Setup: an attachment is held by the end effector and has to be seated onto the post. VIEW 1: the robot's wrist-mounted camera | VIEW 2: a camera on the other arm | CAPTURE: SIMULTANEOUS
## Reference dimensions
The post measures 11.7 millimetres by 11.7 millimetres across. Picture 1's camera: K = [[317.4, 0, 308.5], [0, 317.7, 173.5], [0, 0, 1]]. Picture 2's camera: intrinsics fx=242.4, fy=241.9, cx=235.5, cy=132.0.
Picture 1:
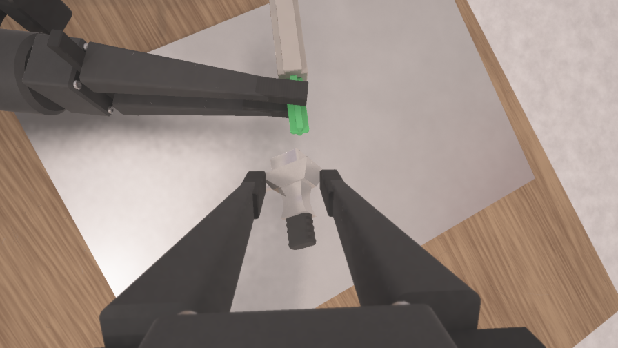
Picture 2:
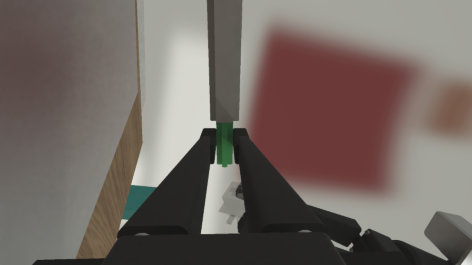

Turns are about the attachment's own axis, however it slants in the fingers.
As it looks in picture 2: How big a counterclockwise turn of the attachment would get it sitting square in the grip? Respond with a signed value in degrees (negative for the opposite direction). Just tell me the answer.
30
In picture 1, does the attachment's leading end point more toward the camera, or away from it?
Away
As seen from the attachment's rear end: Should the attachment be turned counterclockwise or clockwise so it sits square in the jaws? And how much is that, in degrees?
Clockwise, 30°
